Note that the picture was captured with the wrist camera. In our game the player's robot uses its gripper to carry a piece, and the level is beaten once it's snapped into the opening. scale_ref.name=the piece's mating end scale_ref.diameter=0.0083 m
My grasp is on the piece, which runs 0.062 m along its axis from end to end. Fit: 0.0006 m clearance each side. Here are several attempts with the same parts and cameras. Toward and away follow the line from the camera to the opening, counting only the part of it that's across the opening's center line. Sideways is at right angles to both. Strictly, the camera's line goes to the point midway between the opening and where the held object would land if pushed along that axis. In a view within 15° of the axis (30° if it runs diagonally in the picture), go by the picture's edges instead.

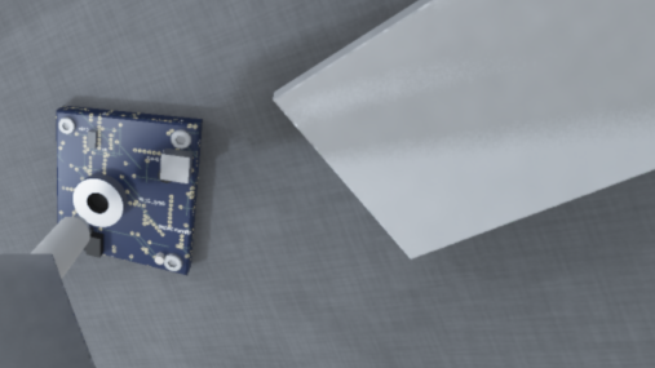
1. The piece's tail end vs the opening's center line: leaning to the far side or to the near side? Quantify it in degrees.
0 degrees
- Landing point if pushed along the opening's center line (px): (97, 203)

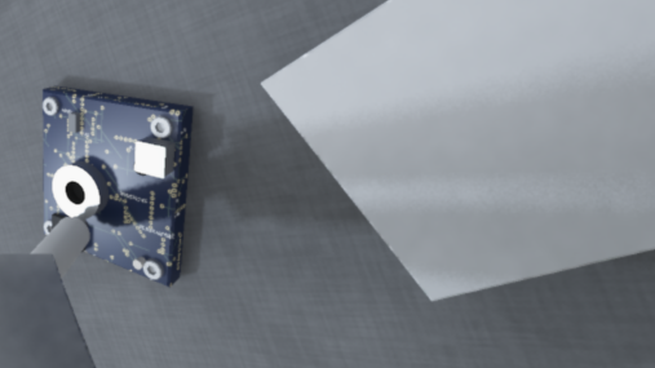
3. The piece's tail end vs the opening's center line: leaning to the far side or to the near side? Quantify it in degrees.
Near side, 10 degrees
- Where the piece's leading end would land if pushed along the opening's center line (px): (80, 224)

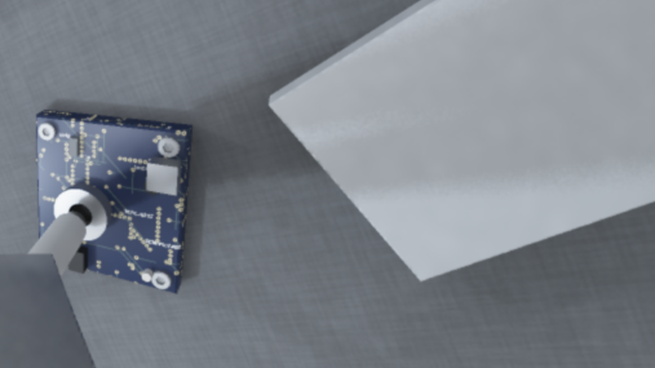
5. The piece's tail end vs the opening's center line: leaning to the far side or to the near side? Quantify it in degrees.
0 degrees
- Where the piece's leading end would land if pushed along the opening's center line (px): (78, 217)

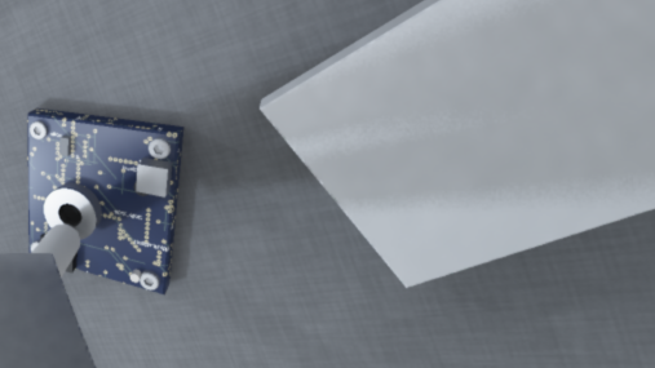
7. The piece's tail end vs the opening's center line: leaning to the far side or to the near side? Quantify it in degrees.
Near side, 8 degrees
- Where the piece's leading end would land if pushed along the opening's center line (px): (69, 232)

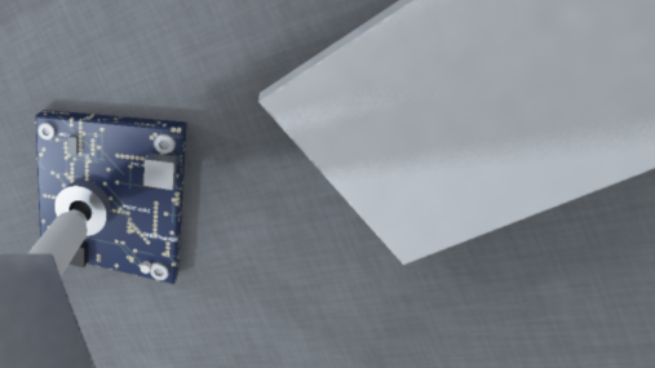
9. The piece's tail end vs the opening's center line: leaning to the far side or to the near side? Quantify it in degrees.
Far side, 2 degrees
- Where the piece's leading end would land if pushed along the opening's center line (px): (84, 209)

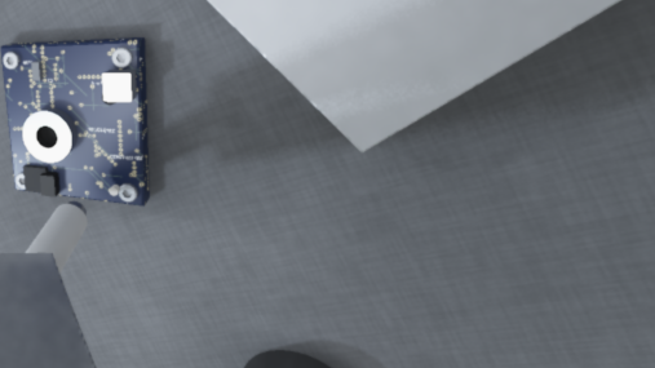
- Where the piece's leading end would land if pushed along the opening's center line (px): (86, 198)

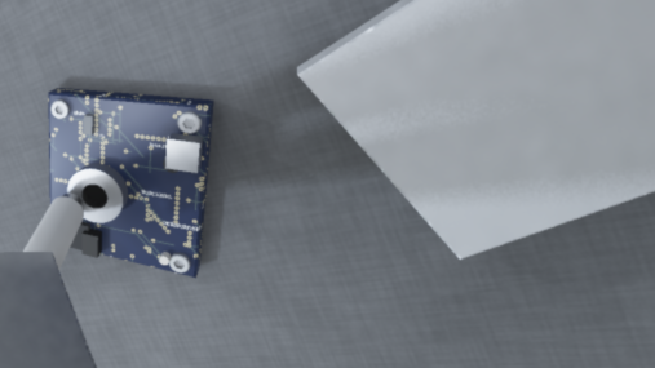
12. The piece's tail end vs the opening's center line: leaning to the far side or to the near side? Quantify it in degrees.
Far side, 7 degrees
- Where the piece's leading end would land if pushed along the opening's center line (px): (74, 199)

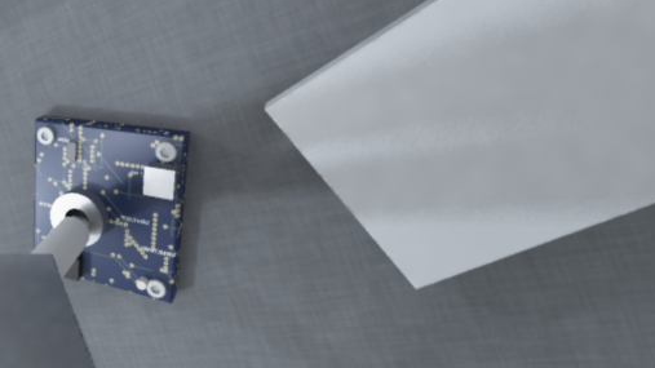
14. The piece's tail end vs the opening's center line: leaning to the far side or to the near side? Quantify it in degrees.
Far side, 3 degrees
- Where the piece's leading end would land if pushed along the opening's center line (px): (80, 224)
